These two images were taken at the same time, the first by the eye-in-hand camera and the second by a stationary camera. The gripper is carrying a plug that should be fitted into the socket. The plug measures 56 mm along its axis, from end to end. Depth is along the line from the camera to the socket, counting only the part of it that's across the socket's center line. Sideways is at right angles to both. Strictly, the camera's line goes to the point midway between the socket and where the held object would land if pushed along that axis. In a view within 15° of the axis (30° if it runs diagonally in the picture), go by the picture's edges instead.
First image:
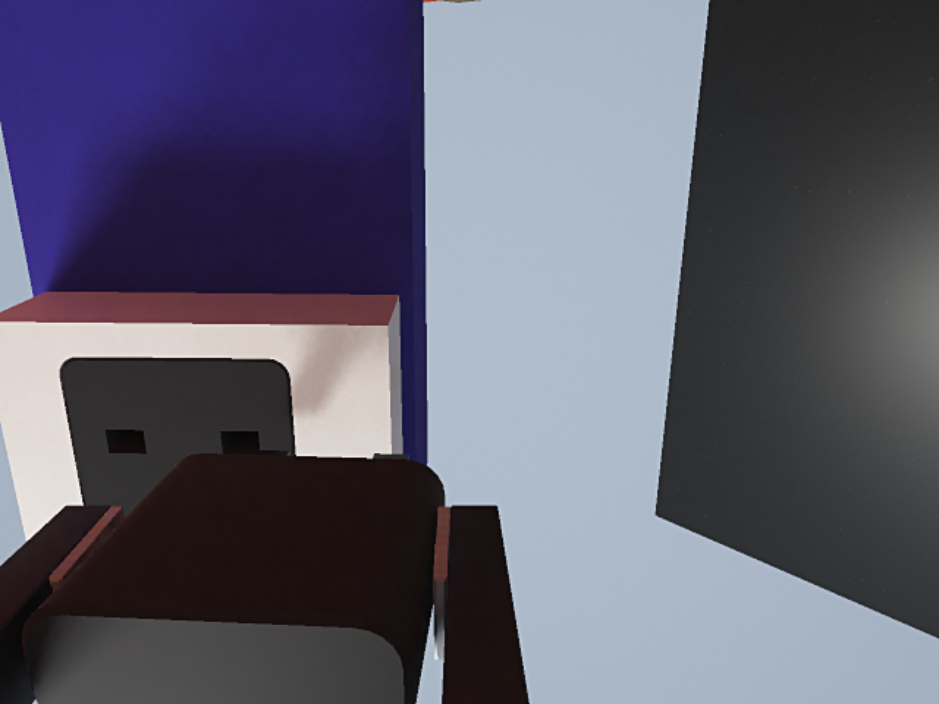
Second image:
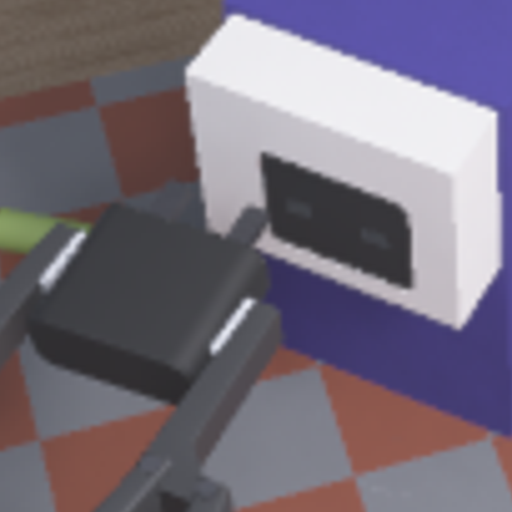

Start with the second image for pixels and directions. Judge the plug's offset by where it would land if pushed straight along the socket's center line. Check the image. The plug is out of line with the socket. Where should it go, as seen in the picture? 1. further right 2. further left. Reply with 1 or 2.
1

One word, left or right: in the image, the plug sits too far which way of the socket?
left

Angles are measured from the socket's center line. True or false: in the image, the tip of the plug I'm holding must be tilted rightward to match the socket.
True

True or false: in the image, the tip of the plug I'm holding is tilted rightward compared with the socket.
False

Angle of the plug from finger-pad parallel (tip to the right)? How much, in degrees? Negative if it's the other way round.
-4

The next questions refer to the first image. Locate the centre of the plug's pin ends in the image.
(333, 460)

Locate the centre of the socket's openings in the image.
(183, 442)

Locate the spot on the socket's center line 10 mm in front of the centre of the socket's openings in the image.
(162, 466)

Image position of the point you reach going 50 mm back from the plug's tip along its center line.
(232, 650)

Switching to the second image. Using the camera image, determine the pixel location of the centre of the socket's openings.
(336, 222)

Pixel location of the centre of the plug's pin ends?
(220, 198)

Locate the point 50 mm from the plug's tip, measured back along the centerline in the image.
(122, 347)

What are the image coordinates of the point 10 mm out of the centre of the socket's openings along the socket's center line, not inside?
(316, 250)

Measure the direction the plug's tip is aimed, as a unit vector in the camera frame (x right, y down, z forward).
[0.33, -0.68, 0.65]

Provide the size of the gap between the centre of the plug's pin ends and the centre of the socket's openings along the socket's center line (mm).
6.4 mm

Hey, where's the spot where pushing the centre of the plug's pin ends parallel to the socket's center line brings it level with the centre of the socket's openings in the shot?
(233, 181)

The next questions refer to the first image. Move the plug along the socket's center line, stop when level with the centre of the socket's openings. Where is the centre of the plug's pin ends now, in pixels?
(339, 445)

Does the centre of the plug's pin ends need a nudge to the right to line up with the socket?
no

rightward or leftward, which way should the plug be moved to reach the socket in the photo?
leftward
